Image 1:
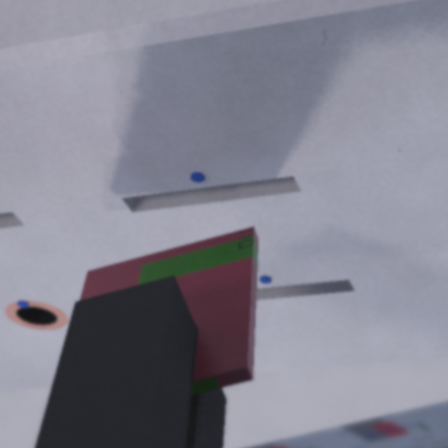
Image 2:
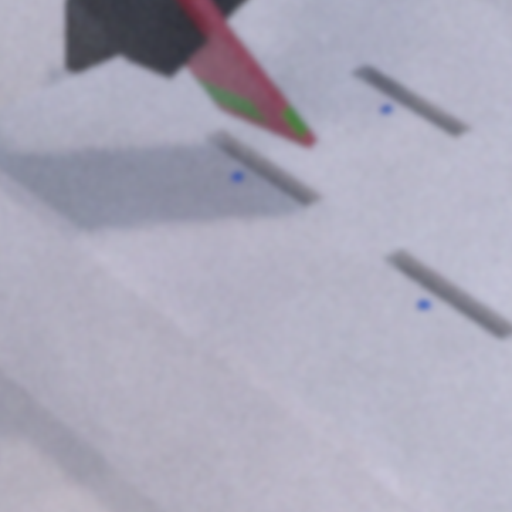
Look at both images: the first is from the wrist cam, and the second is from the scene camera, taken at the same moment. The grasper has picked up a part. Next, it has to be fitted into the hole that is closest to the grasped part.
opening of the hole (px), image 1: (210, 194)
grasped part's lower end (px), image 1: (172, 254)
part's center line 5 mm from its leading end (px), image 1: (169, 273)
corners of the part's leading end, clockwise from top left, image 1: (87, 270), (254, 225), (258, 238), (93, 282)
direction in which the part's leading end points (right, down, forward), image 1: [-0.01, -0.56, 0.83]
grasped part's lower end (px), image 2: (269, 125)
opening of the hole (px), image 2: (262, 166)
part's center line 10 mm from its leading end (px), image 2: (234, 81)
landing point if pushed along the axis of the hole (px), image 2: (272, 180)
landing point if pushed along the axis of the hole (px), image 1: (180, 193)

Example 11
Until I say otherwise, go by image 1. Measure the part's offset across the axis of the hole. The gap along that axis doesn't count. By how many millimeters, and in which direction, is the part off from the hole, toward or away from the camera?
0.7 mm away from the camera

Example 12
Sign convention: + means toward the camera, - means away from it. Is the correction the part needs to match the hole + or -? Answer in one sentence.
The correction is +.

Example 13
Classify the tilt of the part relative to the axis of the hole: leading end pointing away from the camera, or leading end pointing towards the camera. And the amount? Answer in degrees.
29 degrees away

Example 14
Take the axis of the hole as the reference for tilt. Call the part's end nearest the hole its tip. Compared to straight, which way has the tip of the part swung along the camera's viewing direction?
Away from the camera

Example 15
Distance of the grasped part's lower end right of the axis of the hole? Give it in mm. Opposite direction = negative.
-4.1

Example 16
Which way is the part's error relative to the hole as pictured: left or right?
Left

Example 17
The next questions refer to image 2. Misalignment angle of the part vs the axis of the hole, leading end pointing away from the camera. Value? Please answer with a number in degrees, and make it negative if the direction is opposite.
6

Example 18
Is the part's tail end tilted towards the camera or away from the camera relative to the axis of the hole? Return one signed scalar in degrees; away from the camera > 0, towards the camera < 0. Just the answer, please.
-6

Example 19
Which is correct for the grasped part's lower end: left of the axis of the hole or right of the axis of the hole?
right

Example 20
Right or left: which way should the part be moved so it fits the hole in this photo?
left
